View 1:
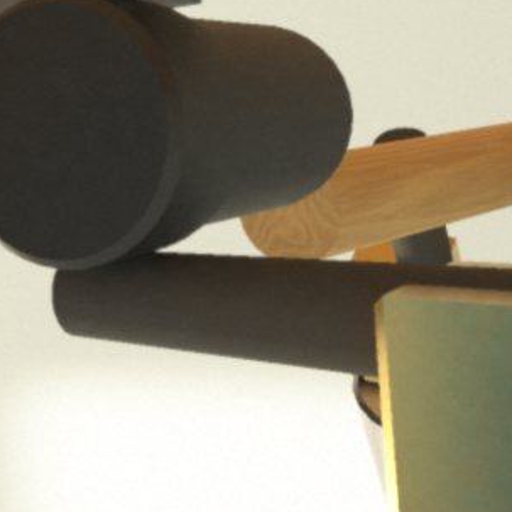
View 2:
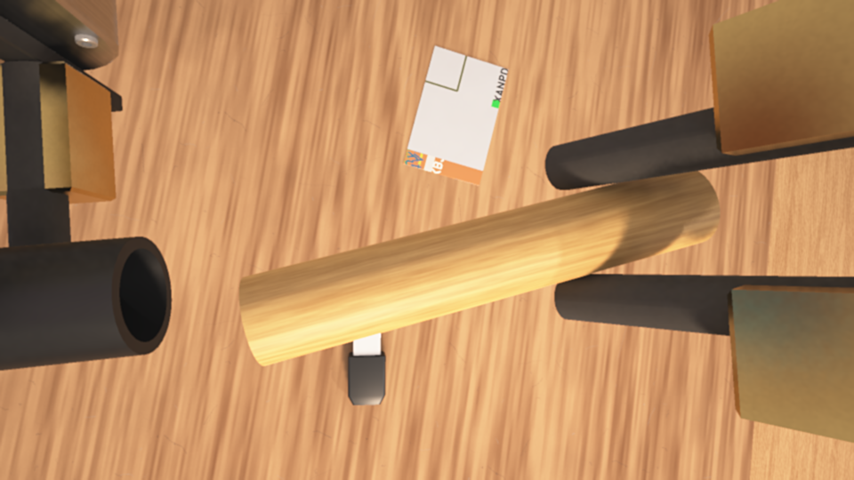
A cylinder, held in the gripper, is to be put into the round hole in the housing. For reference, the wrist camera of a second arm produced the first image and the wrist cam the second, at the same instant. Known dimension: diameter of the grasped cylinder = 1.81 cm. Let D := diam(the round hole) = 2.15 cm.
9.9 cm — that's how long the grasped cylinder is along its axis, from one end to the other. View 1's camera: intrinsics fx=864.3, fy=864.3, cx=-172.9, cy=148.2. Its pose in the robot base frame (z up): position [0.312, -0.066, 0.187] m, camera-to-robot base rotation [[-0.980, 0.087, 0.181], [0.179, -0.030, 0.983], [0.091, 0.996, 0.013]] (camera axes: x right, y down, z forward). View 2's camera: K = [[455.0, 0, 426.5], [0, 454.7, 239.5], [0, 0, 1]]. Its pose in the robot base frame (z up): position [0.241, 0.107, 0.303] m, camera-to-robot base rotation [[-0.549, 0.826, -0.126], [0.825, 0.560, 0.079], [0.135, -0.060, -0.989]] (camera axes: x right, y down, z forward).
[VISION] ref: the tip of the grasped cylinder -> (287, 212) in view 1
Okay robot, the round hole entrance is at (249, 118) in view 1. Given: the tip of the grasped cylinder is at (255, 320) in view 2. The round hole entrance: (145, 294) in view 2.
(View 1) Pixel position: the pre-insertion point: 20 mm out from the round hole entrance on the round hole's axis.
(304, 114)
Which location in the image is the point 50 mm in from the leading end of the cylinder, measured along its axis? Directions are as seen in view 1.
(428, 181)
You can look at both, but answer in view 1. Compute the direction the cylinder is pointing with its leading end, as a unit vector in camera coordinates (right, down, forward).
[-0.85, 0.09, -0.52]
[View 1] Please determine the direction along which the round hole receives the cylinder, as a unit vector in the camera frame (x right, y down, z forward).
[-0.76, 0.05, -0.65]
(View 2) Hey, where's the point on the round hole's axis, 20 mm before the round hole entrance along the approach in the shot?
(235, 286)
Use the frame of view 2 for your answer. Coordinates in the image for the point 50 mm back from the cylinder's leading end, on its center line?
(489, 258)
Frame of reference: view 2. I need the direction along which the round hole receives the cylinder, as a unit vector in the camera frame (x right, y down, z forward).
[-0.99, 0.09, -0.12]
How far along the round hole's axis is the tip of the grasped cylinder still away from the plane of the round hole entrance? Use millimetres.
28.1 mm
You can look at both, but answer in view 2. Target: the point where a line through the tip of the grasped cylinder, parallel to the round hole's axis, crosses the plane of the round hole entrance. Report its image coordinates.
(104, 336)
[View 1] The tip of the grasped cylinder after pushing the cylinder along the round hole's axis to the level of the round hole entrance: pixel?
(210, 231)
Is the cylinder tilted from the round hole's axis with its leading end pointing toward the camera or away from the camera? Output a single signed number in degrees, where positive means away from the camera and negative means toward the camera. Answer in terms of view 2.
-1.2
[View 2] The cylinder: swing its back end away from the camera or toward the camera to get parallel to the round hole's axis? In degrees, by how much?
Toward, 1.2 degrees
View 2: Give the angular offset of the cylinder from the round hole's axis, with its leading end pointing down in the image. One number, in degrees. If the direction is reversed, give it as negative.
9.3
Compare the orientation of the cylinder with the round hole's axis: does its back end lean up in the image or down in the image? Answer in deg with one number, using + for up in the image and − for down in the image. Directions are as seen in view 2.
9.3
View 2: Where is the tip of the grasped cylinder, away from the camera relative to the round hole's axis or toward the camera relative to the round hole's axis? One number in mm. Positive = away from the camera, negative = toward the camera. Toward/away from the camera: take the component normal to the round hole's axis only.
-16.4
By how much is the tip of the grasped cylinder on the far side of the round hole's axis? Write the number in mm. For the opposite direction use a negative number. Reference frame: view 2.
-16.4
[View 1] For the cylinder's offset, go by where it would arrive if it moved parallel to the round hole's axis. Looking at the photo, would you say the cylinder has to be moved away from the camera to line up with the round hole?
No
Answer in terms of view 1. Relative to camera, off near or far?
Far
